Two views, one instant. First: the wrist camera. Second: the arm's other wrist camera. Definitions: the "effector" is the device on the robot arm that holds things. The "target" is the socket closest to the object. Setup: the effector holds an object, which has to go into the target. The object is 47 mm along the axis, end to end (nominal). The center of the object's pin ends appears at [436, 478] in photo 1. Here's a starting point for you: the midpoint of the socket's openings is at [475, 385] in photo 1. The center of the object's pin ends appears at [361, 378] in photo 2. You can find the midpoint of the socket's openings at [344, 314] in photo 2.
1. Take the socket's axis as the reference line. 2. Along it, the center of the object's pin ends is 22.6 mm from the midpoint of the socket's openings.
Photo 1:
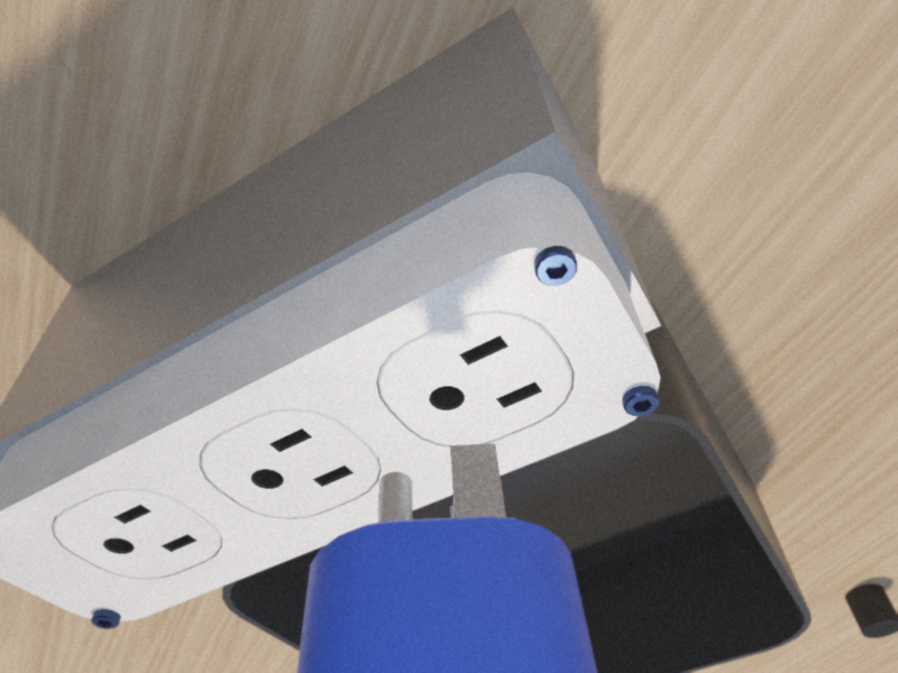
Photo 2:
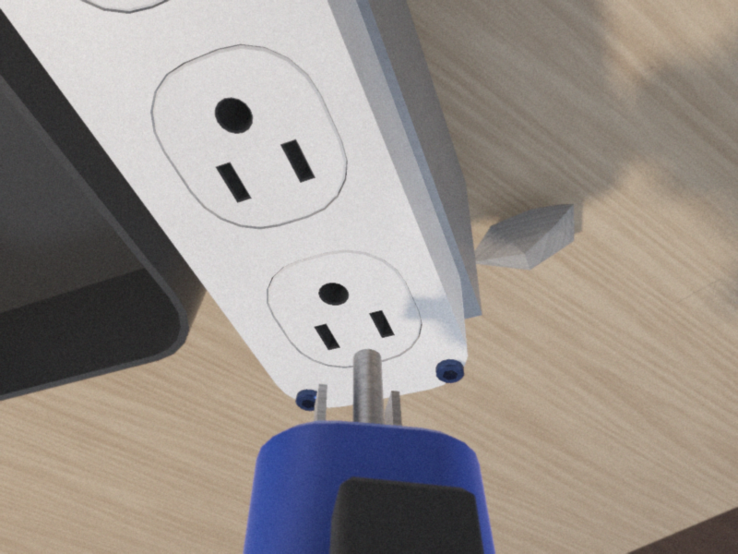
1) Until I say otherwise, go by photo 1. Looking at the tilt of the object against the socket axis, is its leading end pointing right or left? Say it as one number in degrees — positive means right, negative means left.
-1
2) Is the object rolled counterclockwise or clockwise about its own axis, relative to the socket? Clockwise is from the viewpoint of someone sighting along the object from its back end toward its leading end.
Clockwise
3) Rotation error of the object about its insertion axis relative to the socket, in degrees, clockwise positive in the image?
+31
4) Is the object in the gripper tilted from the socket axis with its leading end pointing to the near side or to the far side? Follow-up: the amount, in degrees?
5° to the far side
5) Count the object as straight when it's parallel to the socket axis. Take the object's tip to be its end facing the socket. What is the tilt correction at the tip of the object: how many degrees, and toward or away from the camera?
5° toward the camera
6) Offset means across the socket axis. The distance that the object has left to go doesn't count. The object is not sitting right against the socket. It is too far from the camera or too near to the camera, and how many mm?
Too near to the camera, by 4.3 mm.
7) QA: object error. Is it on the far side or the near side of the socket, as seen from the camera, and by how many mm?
Near side, 4.3 mm
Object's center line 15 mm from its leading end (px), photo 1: [440, 567]
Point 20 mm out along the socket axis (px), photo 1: [484, 479]
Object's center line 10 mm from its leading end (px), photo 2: [361, 428]
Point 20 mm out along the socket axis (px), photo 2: [334, 389]
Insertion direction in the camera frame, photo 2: [0.06, -0.64, 0.77]
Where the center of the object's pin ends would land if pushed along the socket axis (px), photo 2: [369, 291]
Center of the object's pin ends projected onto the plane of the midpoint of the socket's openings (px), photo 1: [433, 370]
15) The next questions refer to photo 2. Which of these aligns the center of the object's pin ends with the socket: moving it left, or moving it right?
Left
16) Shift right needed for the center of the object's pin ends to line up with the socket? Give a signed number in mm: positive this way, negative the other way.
-4.5
